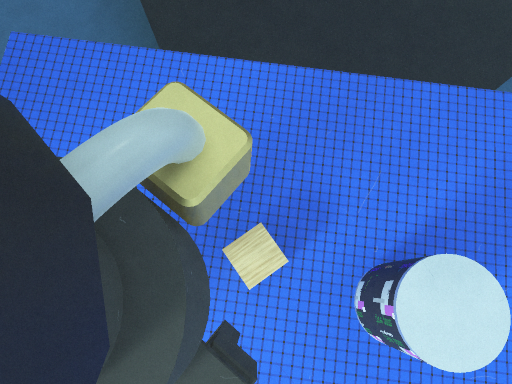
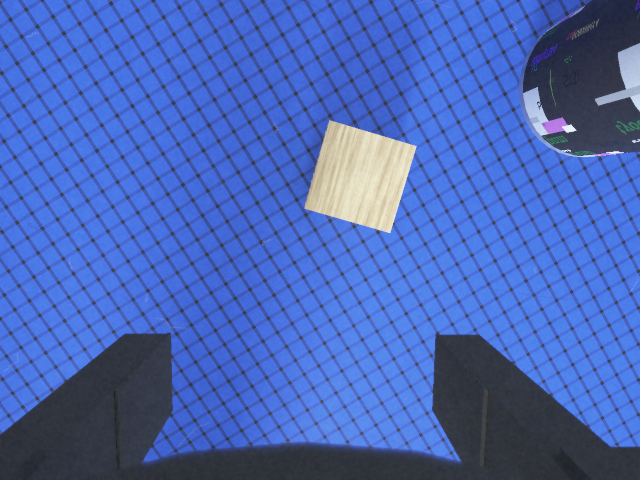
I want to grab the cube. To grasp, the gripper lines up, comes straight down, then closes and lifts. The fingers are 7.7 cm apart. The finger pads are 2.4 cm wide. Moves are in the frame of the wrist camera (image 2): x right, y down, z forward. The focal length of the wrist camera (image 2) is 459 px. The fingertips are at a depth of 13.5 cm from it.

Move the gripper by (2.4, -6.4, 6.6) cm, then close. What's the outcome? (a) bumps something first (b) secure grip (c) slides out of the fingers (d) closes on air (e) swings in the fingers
d
